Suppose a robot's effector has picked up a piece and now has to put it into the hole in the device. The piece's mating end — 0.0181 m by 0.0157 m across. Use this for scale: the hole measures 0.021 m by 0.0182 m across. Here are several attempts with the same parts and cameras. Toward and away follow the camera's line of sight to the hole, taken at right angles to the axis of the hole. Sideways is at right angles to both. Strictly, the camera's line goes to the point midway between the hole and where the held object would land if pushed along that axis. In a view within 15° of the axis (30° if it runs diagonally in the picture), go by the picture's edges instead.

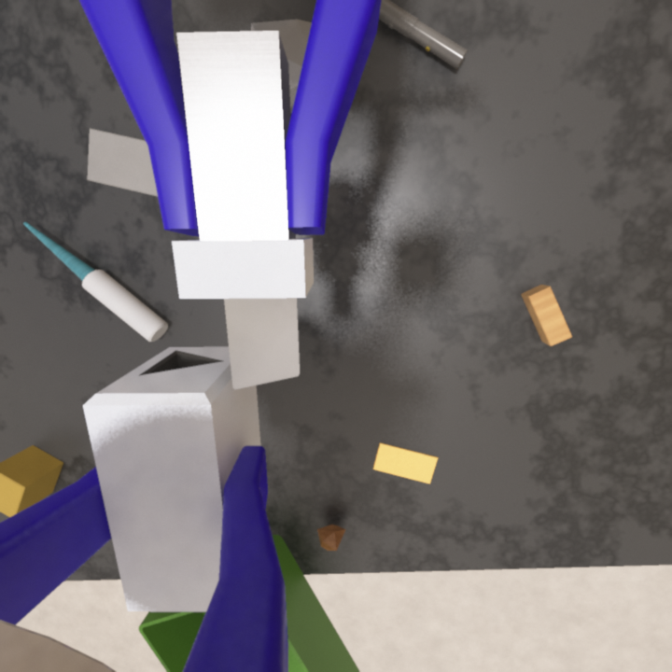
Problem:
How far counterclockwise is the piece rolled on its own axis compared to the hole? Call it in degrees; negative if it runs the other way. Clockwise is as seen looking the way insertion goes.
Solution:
0
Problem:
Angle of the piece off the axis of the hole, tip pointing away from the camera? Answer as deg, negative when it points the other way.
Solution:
1
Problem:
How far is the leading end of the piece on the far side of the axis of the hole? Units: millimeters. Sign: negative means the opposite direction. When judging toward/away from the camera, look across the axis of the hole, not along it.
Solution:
-22.8
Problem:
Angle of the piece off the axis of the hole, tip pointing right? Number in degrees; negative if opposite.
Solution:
0
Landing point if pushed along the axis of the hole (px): [261, 377]
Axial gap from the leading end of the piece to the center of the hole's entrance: 0.3 mm

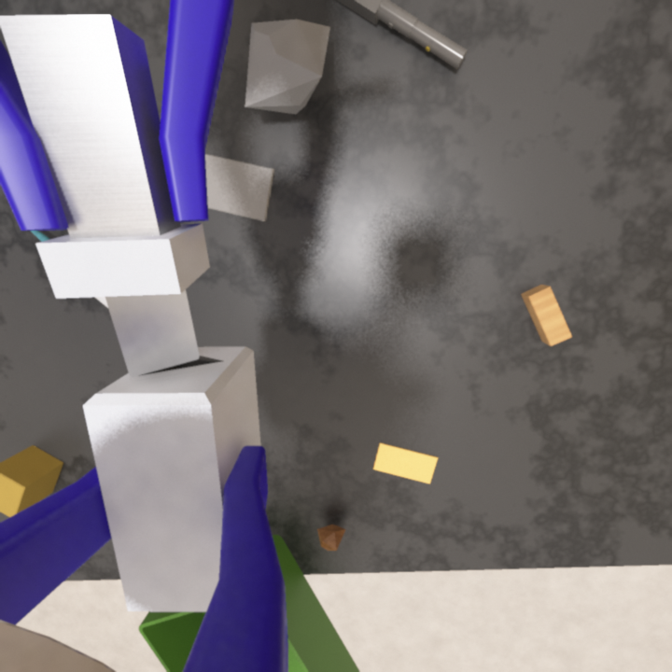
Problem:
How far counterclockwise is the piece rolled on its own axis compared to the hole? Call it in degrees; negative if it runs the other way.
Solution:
3
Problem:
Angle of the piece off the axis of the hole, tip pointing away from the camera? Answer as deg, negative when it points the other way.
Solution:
9
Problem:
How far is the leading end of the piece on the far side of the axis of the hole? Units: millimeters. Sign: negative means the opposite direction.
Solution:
-6.4
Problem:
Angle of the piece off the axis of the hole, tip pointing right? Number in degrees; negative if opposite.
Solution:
5
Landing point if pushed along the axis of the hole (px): [164, 370]
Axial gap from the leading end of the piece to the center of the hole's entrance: 3.0 mm

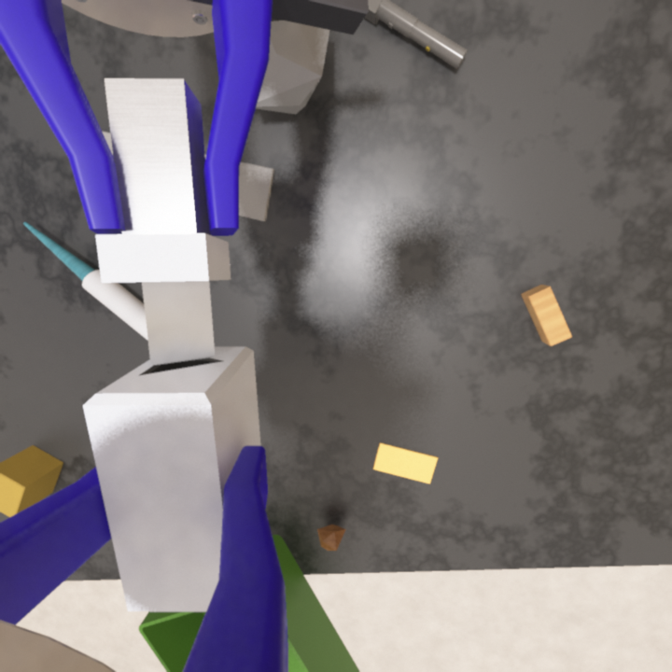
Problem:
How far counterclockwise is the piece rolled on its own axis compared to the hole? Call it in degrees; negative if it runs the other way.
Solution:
4
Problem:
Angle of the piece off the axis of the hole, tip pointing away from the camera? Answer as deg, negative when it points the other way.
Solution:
-5
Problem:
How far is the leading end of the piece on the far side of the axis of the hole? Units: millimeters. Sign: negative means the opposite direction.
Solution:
0.5
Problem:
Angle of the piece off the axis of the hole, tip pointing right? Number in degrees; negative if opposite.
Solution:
-2
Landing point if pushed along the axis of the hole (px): [181, 360]
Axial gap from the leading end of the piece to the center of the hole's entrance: 1.0 mm

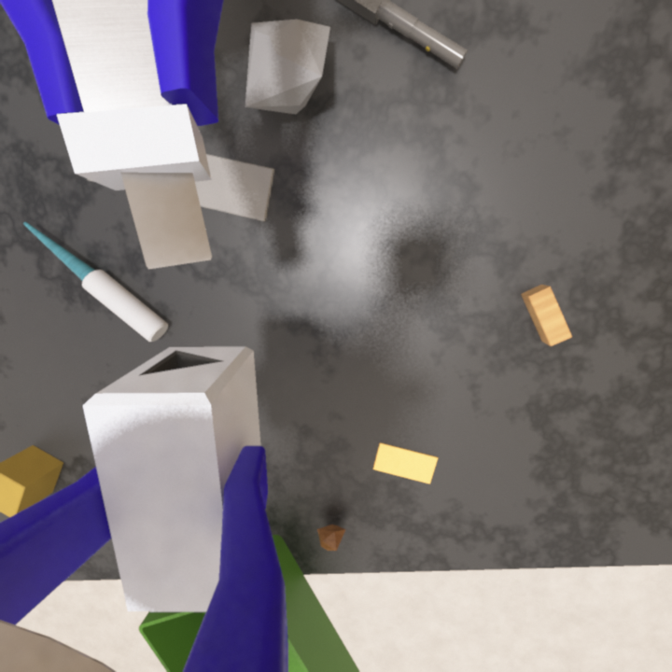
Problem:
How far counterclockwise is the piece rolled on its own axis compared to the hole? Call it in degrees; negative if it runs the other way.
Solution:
13
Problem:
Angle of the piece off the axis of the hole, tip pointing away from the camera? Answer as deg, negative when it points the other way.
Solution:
-3
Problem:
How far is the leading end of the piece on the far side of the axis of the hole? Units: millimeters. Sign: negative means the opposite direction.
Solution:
-1.0
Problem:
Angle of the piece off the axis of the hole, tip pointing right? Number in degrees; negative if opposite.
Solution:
7
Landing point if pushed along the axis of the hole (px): [188, 361]
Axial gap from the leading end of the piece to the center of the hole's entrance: 29.7 mm

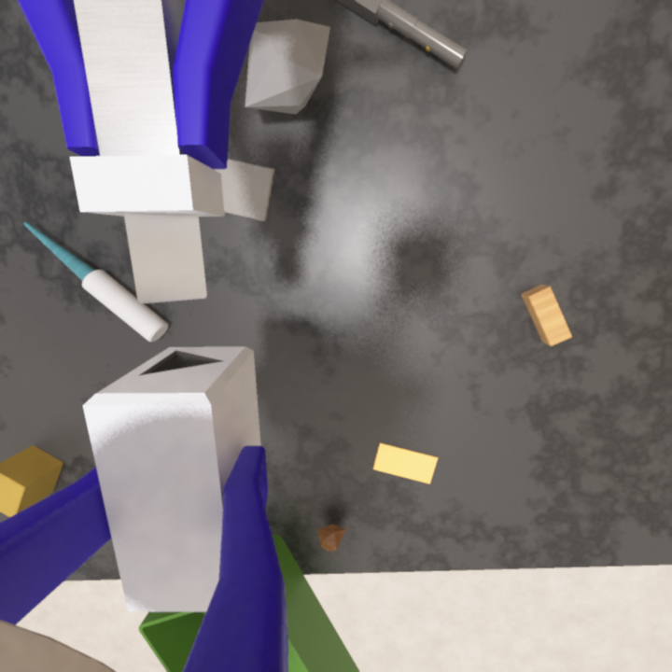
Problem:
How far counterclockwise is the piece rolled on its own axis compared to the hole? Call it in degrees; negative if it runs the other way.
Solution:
0
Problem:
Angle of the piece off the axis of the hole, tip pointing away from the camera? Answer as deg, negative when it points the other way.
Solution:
0
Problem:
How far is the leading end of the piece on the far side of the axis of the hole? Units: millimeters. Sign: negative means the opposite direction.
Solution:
0.0
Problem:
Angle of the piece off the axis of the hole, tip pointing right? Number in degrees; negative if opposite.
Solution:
0
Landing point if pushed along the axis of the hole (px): [180, 361]
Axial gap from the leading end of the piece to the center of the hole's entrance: 19.9 mm

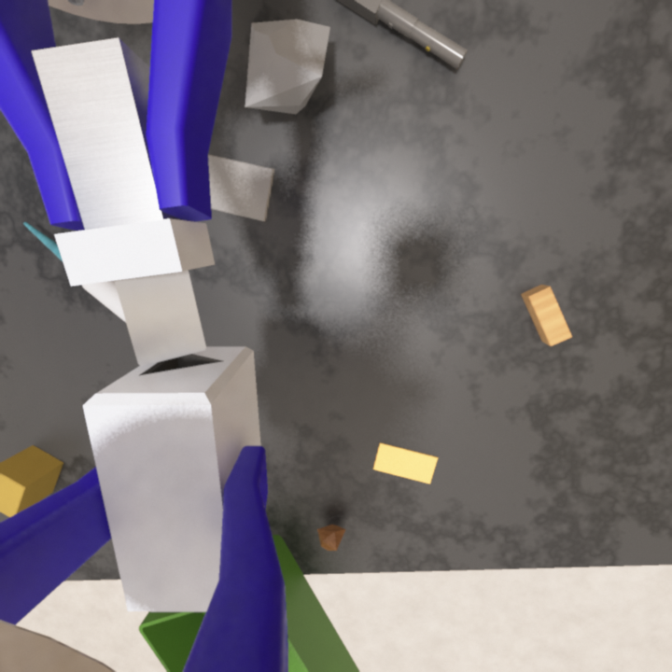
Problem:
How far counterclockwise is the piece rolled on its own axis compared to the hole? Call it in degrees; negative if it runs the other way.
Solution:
1
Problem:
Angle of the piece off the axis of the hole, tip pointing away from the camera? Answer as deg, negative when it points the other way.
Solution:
-3
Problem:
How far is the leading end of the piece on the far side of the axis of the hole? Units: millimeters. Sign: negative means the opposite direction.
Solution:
-4.2
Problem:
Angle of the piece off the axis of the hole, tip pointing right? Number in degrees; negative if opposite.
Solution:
6
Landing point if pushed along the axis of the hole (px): [174, 366]
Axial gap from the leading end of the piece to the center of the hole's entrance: 3.9 mm

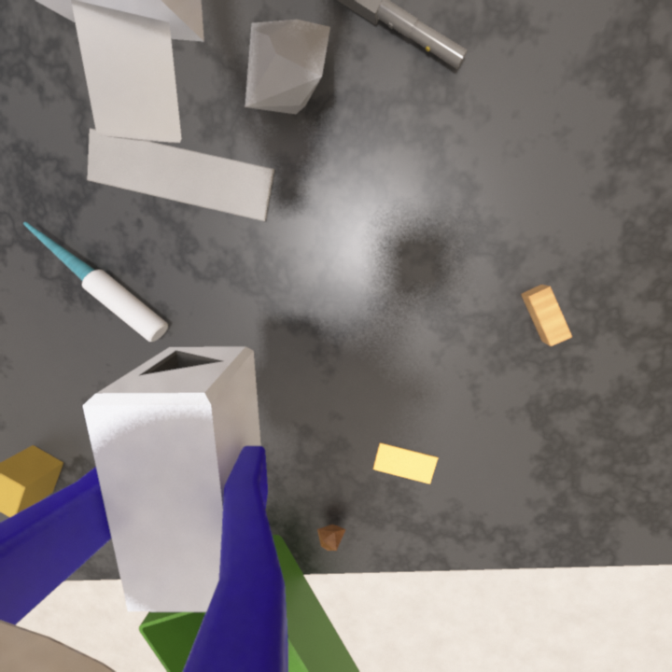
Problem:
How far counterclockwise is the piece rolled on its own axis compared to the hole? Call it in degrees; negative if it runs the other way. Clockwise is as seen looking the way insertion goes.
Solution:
1
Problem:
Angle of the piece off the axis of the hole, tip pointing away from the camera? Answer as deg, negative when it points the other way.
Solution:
11
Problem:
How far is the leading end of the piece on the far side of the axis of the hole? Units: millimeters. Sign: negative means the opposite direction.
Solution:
-5.2
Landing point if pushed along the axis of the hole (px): [172, 368]
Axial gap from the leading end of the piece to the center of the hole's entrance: 61.2 mm

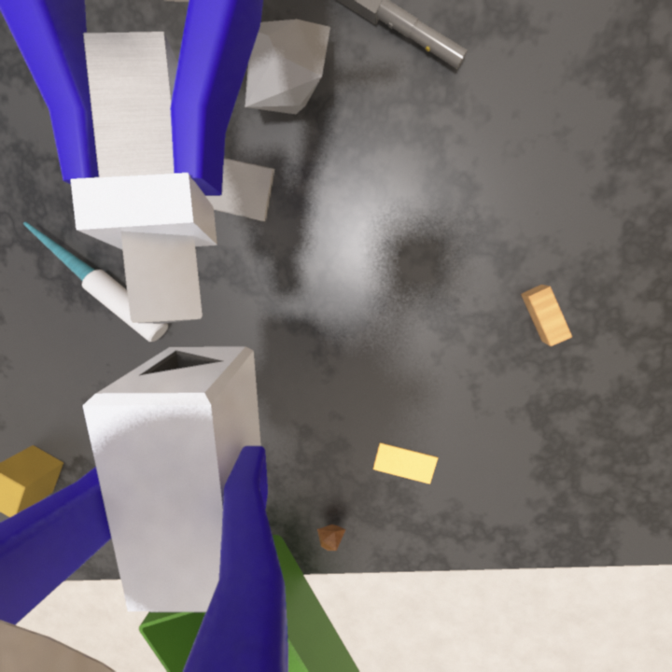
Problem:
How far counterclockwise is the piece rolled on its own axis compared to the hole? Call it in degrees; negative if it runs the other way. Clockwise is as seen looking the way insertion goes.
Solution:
7
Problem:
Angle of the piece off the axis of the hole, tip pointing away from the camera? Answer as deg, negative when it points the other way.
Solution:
-14
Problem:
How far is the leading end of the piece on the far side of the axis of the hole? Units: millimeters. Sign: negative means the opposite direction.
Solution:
-5.1
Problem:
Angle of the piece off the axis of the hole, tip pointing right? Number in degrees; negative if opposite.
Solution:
-2
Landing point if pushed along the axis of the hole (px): [171, 367]
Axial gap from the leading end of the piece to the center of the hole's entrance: 14.1 mm
